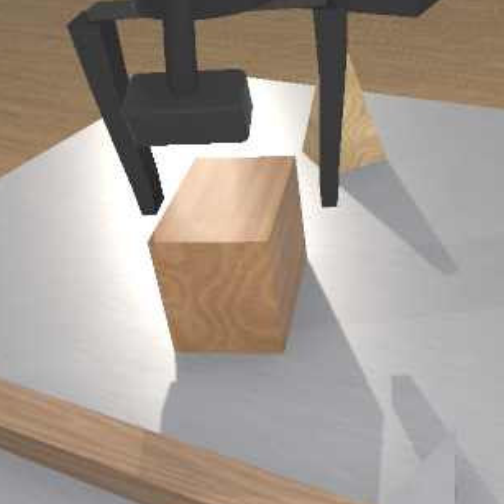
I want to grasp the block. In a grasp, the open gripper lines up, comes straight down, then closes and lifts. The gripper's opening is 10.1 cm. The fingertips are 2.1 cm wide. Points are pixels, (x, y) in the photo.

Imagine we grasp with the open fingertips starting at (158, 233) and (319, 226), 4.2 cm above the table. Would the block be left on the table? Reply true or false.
false
